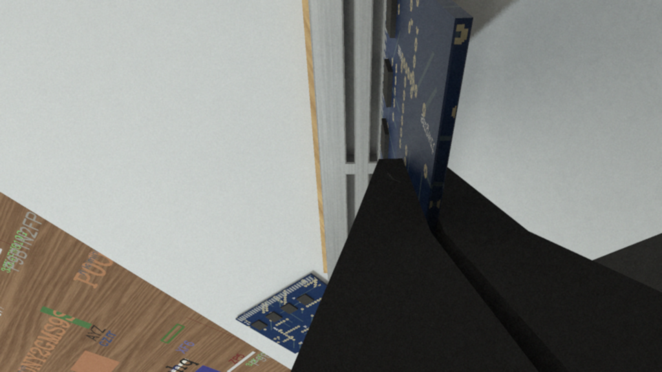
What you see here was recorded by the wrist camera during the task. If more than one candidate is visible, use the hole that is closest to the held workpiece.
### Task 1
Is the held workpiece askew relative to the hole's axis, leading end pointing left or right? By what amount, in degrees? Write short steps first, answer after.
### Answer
Leading end at [384, 106]
20 mm back along its center line: [393, 146]
If it were straight, that would be at [393, 146]
The difference has a component of 0.2 px right
At about 4.65 px/mm, that's 0.2 / 4.65 = 0.0 mm
Its back end leans asin(0.0 / 20) = 0° that way
Answer: 0°

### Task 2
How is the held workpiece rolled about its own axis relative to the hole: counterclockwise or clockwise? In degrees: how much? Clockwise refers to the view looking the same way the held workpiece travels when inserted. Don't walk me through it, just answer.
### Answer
0°

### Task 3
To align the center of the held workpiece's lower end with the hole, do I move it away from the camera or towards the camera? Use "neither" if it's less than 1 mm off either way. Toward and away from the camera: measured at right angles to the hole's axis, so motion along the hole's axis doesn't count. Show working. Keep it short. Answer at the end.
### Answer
Leading end at [384, 106], hole at [376, 71]
Gap along the axis ≈ 27.7 mm
Pushed straight in, it lands at [376, 70]
Its miss has a component of 1.7 px towards the camera
Scale that way ≈ 3.02 px/mm
Offset = 1.7 / 3.02 = 0.6 mm
Answer: neither
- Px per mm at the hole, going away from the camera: 3.0
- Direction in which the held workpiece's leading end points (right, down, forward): [0.01, -0.60, 0.80]
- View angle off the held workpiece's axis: 26°
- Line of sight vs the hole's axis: 20°
